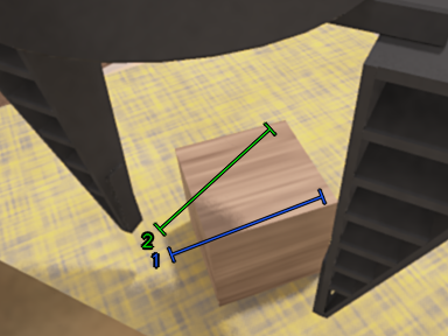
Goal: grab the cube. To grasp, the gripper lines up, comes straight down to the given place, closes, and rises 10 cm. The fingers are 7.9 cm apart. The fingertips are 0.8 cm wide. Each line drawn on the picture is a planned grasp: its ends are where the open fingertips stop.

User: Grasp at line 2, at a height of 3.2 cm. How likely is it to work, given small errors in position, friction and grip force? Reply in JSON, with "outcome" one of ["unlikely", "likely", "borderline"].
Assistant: {"outcome": "unlikely"}
